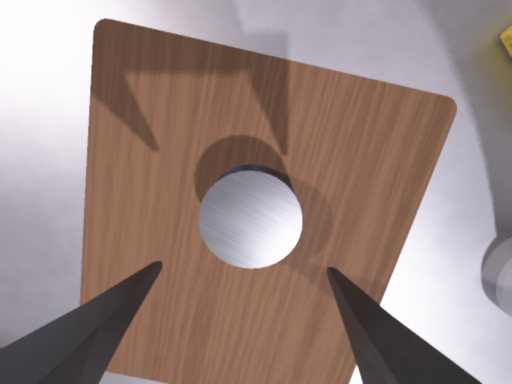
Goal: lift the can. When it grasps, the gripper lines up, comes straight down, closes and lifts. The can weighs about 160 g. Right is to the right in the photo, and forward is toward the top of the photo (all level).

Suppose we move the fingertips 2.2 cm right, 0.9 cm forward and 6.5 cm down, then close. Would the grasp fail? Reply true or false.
true

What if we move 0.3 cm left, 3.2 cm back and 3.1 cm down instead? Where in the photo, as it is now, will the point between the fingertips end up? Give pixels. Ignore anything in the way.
(243, 282)

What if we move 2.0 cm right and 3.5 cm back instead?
(274, 313)

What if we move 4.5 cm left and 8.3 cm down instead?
(203, 219)

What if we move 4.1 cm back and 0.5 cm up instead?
(244, 327)
